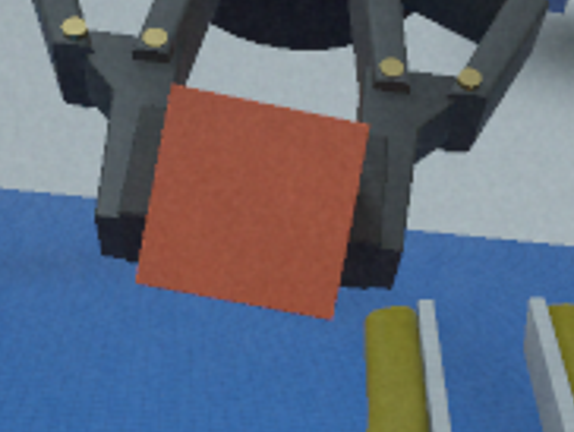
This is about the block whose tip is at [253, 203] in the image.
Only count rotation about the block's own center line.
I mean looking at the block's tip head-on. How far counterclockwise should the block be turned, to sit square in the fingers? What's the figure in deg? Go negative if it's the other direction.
4
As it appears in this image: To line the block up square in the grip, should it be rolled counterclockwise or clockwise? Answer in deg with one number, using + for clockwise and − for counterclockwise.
-4
